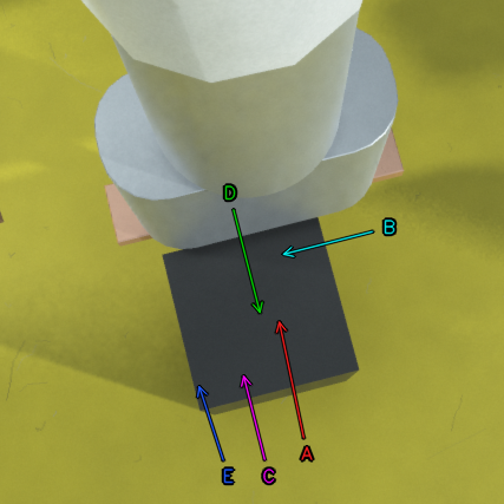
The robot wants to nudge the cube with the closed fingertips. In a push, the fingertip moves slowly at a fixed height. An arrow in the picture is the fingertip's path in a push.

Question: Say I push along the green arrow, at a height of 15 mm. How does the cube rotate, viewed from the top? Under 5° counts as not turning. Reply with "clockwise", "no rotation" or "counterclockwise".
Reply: no rotation
